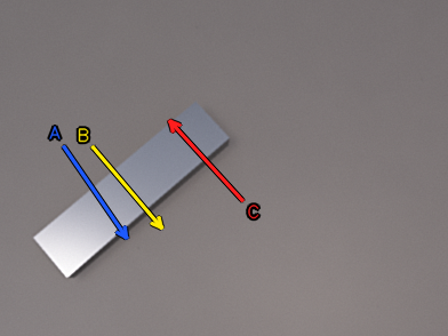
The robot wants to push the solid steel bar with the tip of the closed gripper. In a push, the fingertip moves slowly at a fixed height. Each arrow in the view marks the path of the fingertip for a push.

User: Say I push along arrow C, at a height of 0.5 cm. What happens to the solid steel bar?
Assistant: It slides, and turns counterclockwise by about 30° (seen from above).
